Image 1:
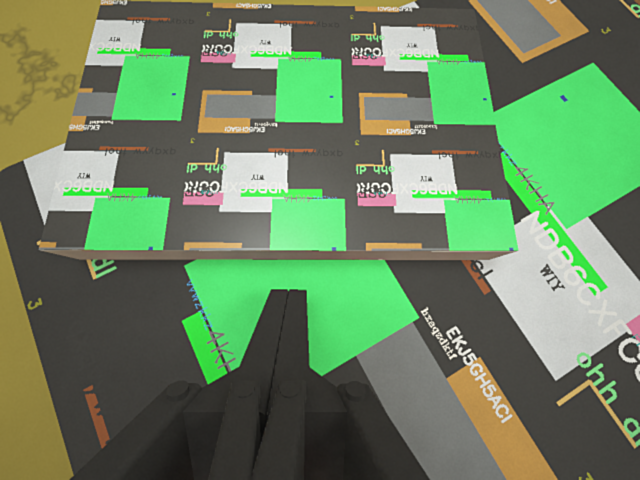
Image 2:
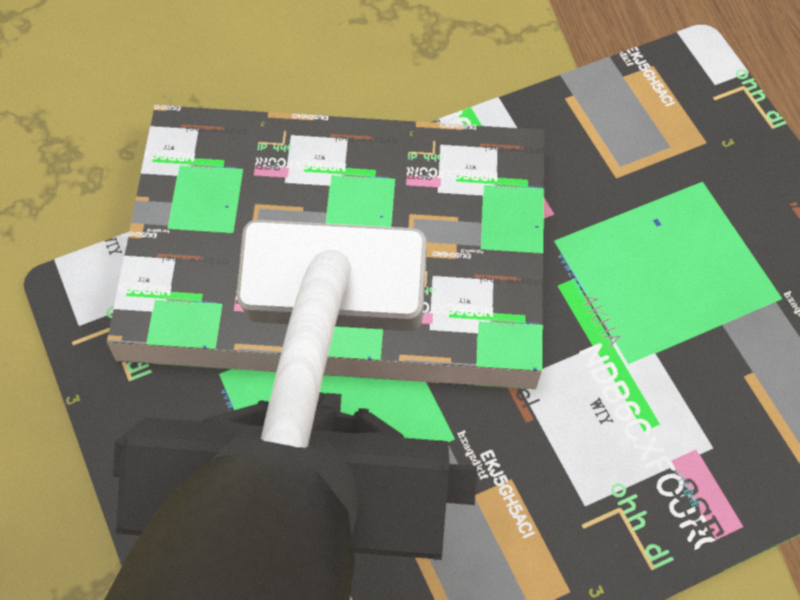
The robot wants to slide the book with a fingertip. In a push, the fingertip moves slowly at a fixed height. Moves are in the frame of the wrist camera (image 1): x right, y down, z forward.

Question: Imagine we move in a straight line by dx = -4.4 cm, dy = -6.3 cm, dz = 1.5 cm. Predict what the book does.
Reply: It slides, and turns clockwise by about 25° (seen from above).

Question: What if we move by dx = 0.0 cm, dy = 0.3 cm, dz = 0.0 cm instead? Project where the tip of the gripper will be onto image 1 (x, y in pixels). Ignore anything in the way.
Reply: (288, 318)
